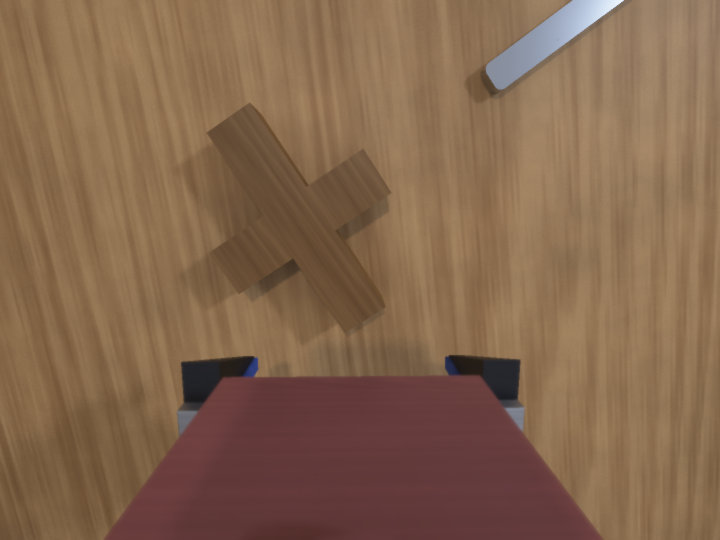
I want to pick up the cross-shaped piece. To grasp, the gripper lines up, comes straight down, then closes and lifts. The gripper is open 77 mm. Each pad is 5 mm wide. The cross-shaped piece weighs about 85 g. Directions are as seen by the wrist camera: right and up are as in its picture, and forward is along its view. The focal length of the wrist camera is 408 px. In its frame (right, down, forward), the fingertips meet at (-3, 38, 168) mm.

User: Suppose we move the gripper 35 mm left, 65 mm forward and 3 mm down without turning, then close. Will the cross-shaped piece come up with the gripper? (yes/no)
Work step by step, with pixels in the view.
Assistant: Open fingertips: (226, 342) and (360, 341)
Their height above the table: 15 mm
Way in: clear.
Between the pads: nothing. They close 6 mm to the side of it.
Answer: no

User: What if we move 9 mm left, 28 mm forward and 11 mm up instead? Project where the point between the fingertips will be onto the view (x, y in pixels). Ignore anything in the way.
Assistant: (334, 327)

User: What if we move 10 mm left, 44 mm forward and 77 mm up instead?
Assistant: (334, 195)

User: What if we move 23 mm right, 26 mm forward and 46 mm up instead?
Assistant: (401, 253)
